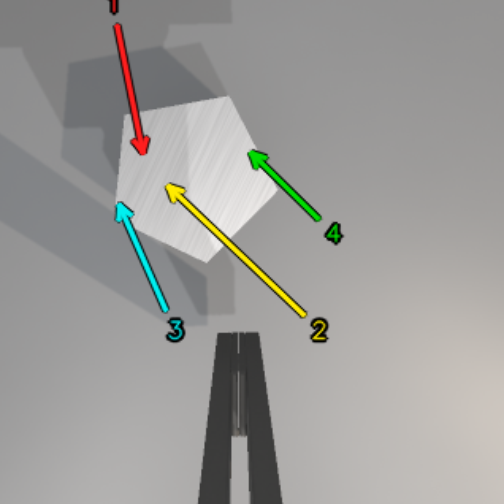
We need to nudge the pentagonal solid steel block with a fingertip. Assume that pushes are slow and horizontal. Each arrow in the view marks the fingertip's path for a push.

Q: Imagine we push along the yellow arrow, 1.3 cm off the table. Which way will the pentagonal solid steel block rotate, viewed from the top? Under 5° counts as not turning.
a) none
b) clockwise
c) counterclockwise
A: b
